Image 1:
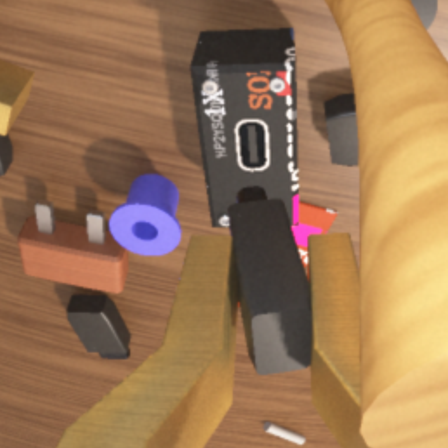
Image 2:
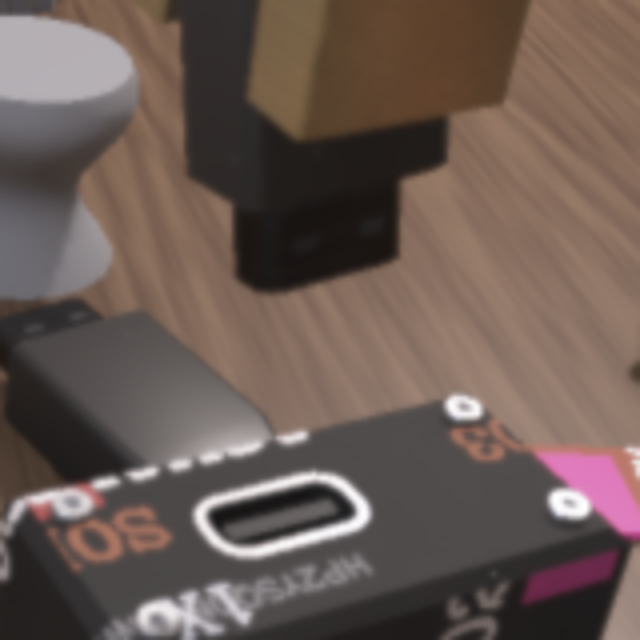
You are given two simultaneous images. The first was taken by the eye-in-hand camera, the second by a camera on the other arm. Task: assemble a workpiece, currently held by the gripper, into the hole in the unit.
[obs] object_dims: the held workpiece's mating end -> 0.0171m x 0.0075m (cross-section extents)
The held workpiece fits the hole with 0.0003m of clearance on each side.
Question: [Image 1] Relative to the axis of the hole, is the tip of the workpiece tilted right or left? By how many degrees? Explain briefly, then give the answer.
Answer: Tip at [252, 212]
30 mm back along its center line: [271, 295]
If it were straight, that would be at [247, 305]
The difference has a component of 22.6 px right
At about 4.65 px/mm, that's 22.6 / 4.65 = 4.9 mm
Its back end leans asin(4.9 / 30) = 9° that way, so its tip points left
So: Left, 9 degrees
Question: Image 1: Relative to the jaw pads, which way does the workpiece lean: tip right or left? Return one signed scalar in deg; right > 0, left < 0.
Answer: -10
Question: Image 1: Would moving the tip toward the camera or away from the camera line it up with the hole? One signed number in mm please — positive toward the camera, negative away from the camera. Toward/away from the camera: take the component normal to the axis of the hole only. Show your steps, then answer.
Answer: Image 1: tip at [252, 212], hole at [252, 145]
Image 2: tip at [317, 266], hole at [282, 513]
Let g be the gap along the axis, d the offset away from image 1's camera, and s the offset to the right in image 1
s ≈ 1.0 mm
In image 1 it looks 17.3 mm out along the axis: 0.59 g + 0.81 d = 17.3
In image 2 it looks -1.3 mm across the axis (right is positive): 0.84 d - 0.55 s = -1.3
Solving: g = 30.5 mm, d = -0.9 mm
So: -0.9
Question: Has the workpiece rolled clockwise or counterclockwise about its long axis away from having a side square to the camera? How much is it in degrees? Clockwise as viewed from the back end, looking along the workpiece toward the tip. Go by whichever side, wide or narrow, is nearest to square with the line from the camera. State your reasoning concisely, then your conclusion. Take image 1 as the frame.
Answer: Across its tip, its midline runs from [237, 214] to [266, 211]
Square to the camera, that would run from [238, 216] to [266, 209]
So it's rolled about 7° clockwise
So: Clockwise, 7 degrees
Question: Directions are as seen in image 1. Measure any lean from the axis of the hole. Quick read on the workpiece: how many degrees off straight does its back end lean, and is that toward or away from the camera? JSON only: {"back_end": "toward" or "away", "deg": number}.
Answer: {"back_end": "toward", "deg": 6}
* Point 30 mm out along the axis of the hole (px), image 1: [248, 213]
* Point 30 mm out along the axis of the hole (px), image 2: [329, 276]
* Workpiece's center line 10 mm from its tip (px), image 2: [316, 171]
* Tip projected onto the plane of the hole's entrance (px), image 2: [270, 509]
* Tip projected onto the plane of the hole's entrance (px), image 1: [256, 143]
